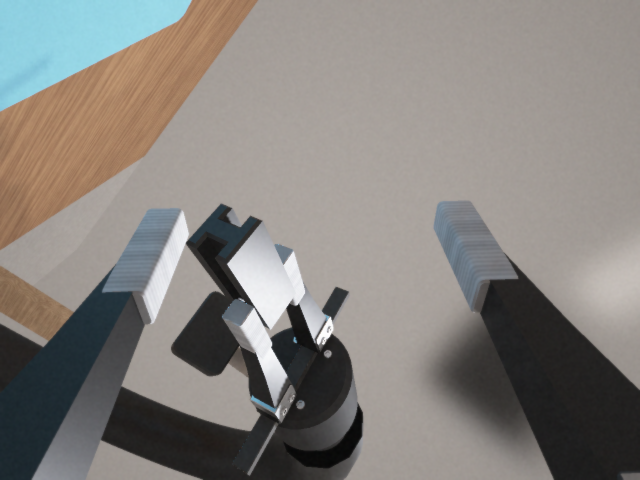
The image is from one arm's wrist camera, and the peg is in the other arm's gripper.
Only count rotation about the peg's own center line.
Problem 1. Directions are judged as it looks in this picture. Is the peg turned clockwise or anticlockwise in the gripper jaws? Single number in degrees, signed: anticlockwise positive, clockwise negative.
-4.1

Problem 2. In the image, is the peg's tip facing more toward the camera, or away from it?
toward
